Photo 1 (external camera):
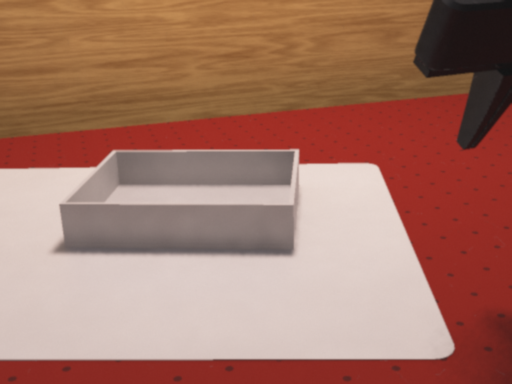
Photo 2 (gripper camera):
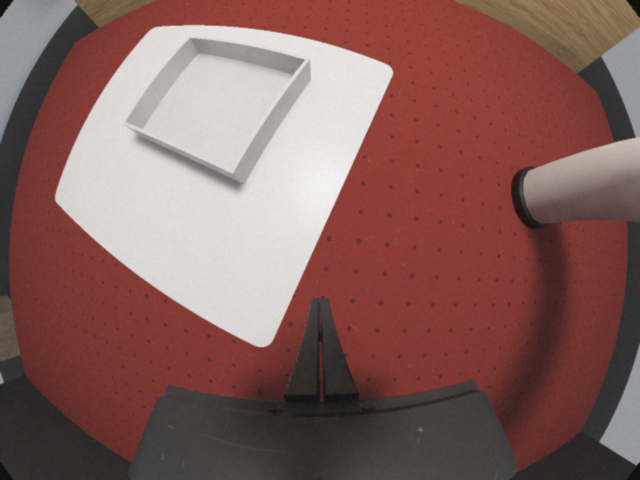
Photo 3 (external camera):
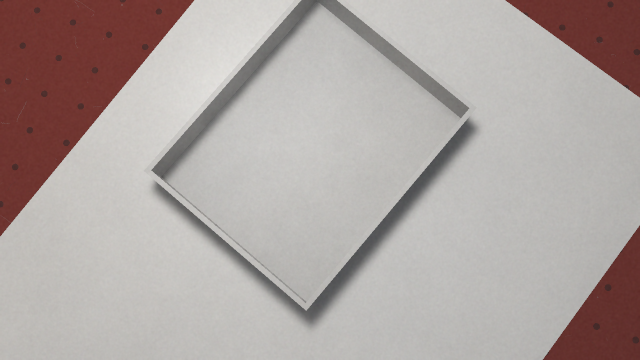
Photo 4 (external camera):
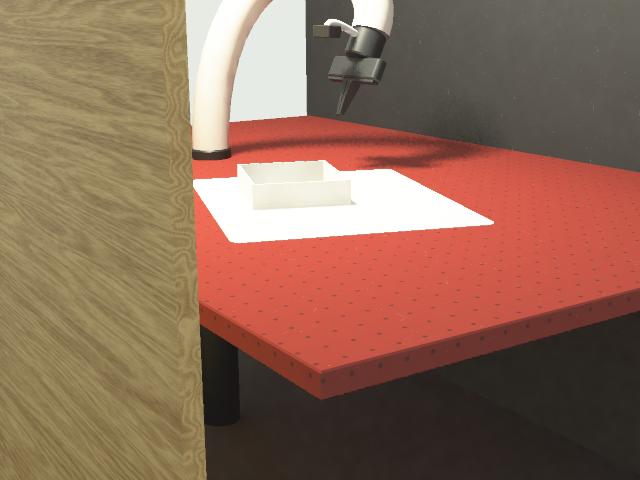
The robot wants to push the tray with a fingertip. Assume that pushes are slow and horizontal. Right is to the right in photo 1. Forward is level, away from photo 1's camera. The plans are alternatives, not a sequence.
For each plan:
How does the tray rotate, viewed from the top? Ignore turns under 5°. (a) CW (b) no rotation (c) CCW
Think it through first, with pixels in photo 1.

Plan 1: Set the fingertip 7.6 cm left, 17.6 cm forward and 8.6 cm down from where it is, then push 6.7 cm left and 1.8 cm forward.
Center of mass: [193, 202]
Path: [329, 182] to [261, 178]
Looking along the push, its line passes 5.3 cm right of the center of mass.
Pushing on the right turns it counterclockwise.
Answer: c

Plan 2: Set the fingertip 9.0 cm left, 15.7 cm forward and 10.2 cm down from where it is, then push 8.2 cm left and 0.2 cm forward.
Center of mass: [193, 202]
Path: [317, 204] to [233, 206]
Looking along the push, its line passes 0.3 cm right of the center of mass.
That leaves almost no lever to turn it.
Answer: b

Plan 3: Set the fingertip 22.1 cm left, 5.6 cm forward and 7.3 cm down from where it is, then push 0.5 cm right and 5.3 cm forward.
Center of mass: [193, 202]
Path: [167, 220] to [180, 197]
Looking along the push, its line passes 0.2 cm left of the center of mass.
That leaves almost no lever to turn it.
Answer: b
